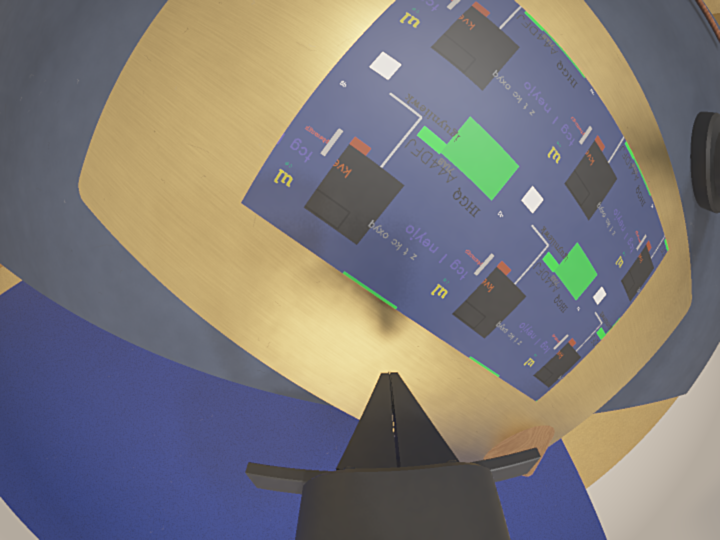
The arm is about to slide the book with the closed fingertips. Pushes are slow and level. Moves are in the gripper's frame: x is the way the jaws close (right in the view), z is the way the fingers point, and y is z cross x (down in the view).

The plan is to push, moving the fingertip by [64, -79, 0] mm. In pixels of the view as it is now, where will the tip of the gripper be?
[529, 232]

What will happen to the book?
It slides along with almost no turn.

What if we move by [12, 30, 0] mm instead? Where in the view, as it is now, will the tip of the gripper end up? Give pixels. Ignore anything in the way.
[406, 408]
